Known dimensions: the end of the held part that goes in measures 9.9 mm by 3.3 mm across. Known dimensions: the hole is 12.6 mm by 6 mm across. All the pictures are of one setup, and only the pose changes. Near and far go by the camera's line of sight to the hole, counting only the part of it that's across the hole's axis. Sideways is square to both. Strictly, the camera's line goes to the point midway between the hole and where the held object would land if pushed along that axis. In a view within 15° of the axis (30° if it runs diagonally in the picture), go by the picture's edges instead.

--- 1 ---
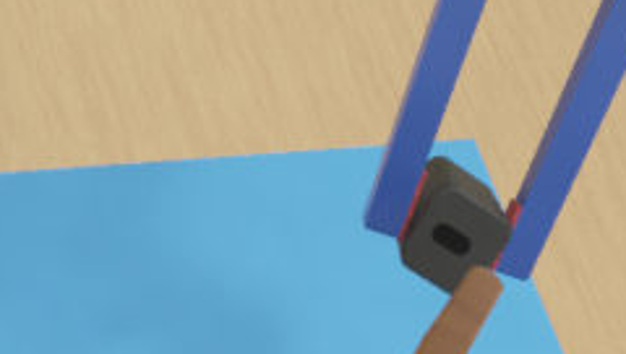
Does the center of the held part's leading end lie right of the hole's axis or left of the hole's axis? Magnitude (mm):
Right, 6 mm

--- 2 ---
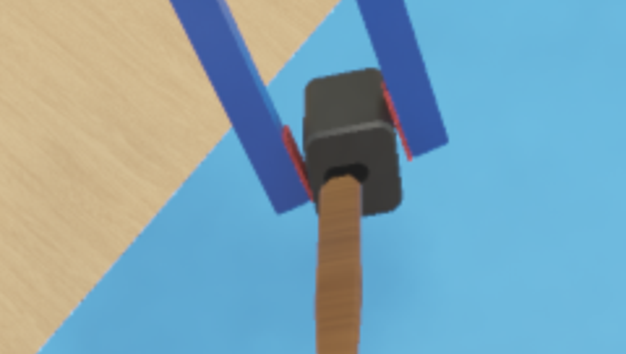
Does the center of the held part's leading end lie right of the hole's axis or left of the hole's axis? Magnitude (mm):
Left, 2 mm
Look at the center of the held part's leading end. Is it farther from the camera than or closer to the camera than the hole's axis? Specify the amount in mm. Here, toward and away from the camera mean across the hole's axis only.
Closer, 12 mm

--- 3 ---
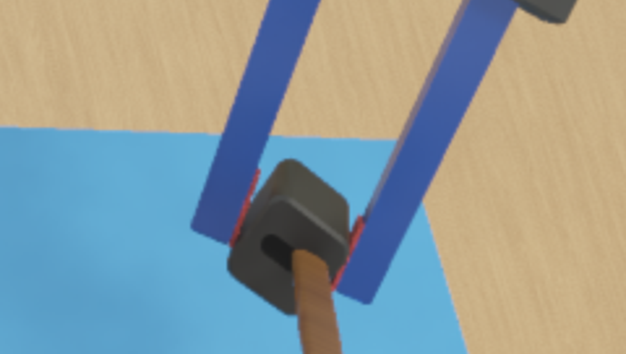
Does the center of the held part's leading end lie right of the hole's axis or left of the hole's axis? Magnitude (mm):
Right, 7 mm

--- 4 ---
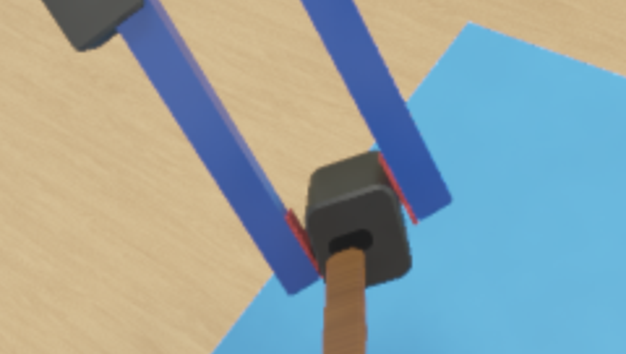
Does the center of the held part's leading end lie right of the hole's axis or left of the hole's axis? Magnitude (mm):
Left, 1 mm
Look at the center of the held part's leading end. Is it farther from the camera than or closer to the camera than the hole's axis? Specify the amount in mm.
Closer, 1 mm

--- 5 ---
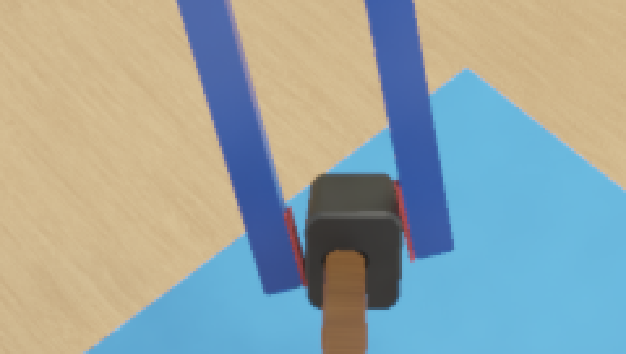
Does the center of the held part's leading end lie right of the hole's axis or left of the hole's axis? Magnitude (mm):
0 mm
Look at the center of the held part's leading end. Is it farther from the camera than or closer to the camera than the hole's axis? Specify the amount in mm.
Closer, 2 mm

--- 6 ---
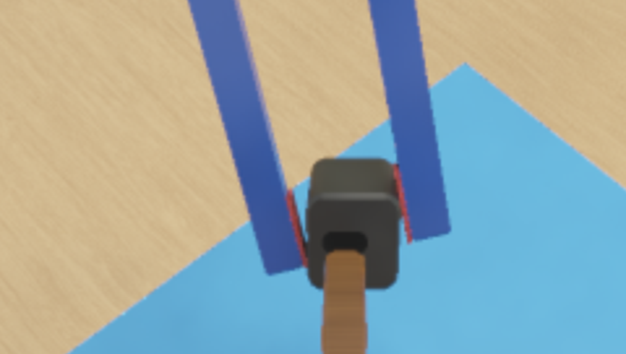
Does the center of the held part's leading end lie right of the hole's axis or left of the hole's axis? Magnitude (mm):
0 mm
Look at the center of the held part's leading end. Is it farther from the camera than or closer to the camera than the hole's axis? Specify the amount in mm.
0 mm
